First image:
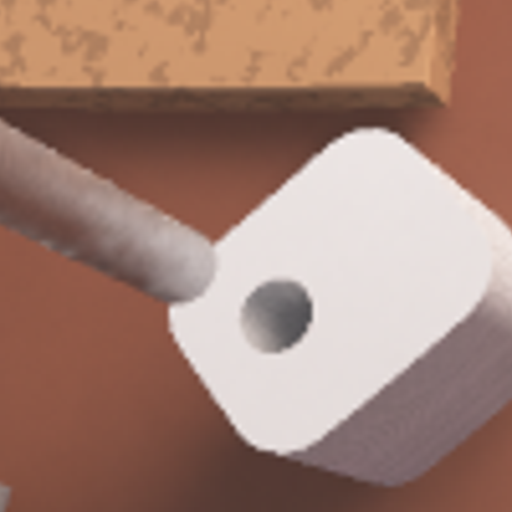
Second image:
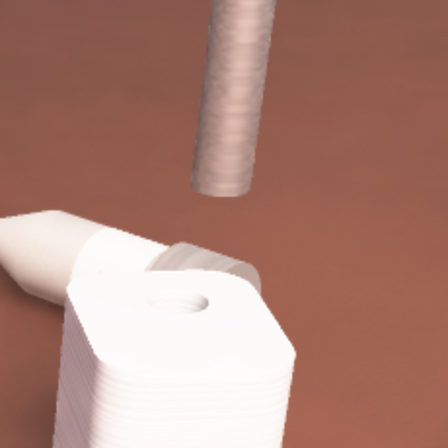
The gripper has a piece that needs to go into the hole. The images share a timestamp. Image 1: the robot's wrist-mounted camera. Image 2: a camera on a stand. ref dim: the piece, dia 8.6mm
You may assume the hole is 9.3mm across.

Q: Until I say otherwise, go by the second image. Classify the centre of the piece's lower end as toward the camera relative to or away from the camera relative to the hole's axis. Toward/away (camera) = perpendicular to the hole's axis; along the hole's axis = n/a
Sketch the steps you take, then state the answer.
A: The second image: tip at (220,186), hole at (177,301)
The first image: tip at (181,267), hole at (275,315)
Let g be the gap along the axis, d the offset away from the second image's camera, and s the offset to the right in the second image
s ≈ 4.0 mm
In the second image it looks 17.1 mm out along the axis: 0.91 g + 0.4 d = 17.1
In the first image it looks -0.1 mm across the axis (down is positive): 0.76 d - 0.65 s = -0.1
Solving: g = 17.3 mm, d = 3.3 mm
Answer: away

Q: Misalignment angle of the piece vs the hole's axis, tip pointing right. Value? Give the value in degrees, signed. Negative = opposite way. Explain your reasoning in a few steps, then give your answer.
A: Tip at (220,186)
20 mm back along its center line: (237,52)
If it were straight, that would be at (237,52)
The difference has a component of 0.0 px left
At about 7.29 px/mm, that's 0.0 / 7.29 = 0.0 mm
Its rear end leans asin(0.0 / 20) = 0° that way
Answer: 0

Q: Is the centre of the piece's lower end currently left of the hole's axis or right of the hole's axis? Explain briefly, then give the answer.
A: Tip at (220,186), hole at (177,301)
Gap along the axis ≈ 17.3 mm
Pushed straight in, it lands at (206,294)
Its miss has a component of 27.4 px right
Scale that way ≈ 6.83 px/mm
Offset = 27.4 / 6.83 = 4.0 mm
Answer: right
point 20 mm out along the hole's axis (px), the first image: (207,282)
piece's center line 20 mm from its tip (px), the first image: (100,226)
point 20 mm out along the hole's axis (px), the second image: (193,174)
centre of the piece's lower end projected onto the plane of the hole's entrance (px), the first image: (241,297)
